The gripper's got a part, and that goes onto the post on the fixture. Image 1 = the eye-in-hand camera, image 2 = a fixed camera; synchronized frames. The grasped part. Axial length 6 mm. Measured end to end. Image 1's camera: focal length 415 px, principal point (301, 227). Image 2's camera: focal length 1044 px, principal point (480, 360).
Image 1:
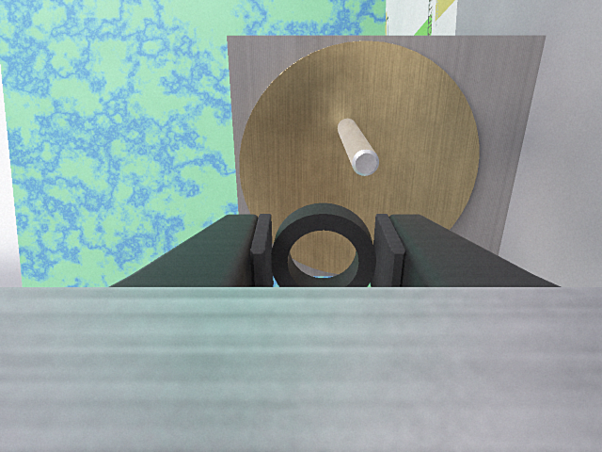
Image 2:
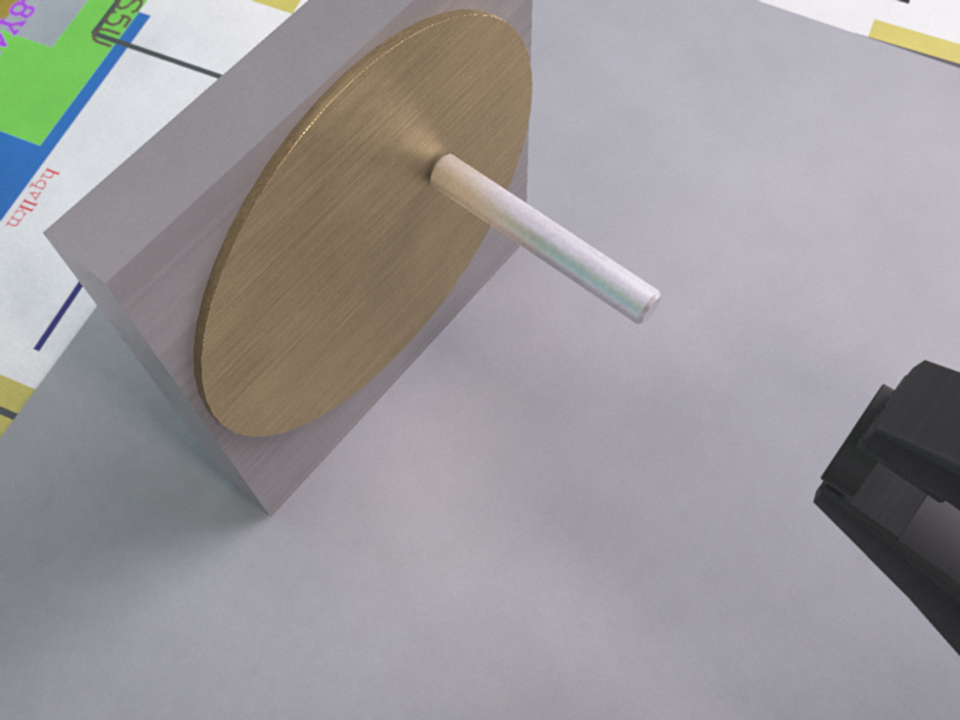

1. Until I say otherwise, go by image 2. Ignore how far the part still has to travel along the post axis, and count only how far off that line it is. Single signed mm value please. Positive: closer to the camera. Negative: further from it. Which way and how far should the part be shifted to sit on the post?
-15.2

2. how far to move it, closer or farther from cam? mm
farther, 15.2 mm

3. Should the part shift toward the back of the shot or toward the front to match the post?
Toward the back

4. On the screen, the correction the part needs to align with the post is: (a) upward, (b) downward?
(b) downward

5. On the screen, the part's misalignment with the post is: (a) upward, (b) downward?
(a) upward

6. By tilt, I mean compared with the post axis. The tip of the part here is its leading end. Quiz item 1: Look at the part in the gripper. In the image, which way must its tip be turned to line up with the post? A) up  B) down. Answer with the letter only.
A

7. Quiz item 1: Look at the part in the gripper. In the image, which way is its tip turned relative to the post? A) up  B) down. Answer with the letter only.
B

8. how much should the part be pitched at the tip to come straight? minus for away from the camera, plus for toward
+2°
